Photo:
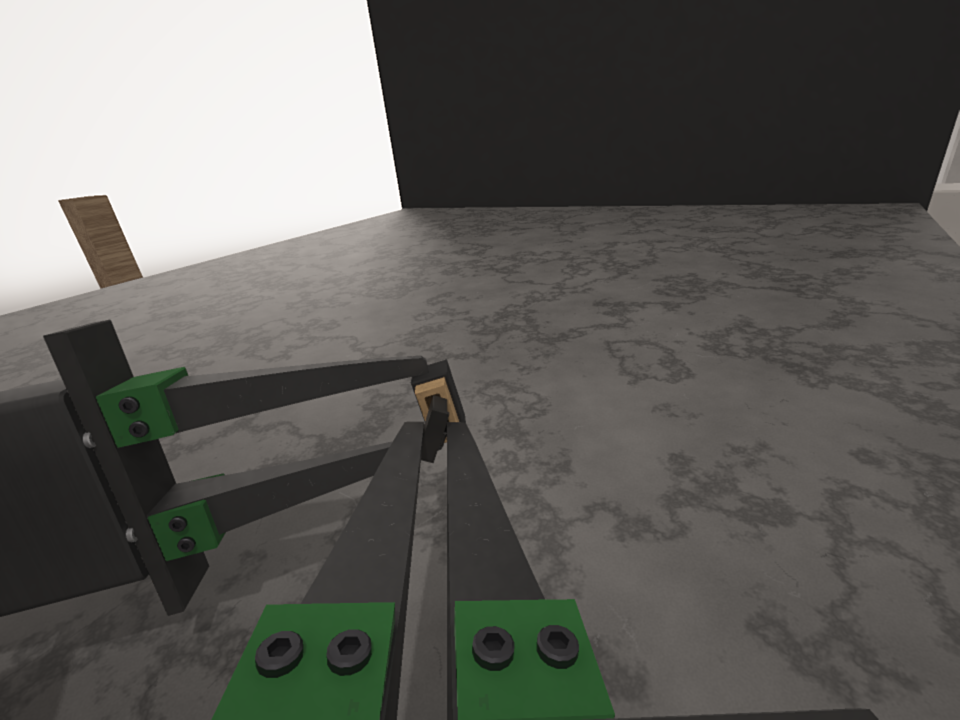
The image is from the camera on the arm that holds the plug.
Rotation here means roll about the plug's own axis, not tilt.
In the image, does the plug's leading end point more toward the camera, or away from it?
Away

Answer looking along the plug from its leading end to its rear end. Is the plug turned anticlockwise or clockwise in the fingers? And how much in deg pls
15° anticlockwise

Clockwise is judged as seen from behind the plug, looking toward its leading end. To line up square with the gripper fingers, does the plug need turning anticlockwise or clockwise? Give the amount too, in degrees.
15° anticlockwise
